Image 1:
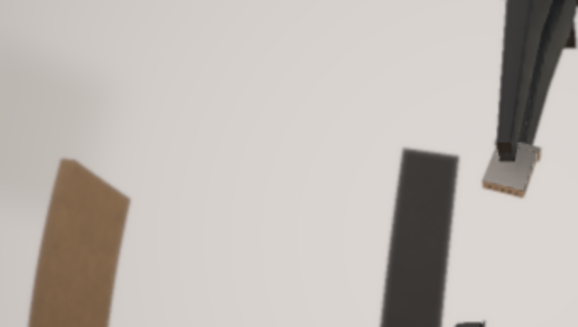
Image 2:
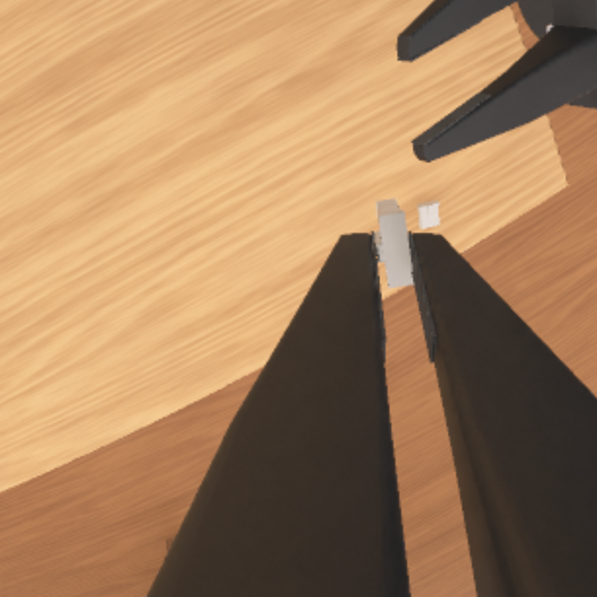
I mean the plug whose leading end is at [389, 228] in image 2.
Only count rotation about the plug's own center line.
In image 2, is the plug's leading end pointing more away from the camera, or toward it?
away
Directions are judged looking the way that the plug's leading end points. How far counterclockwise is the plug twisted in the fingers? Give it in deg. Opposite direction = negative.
9
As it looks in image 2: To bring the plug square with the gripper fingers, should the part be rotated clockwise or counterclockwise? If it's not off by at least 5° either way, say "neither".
clockwise
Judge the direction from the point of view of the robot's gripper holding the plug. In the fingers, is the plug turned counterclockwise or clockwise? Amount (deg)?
9° counterclockwise
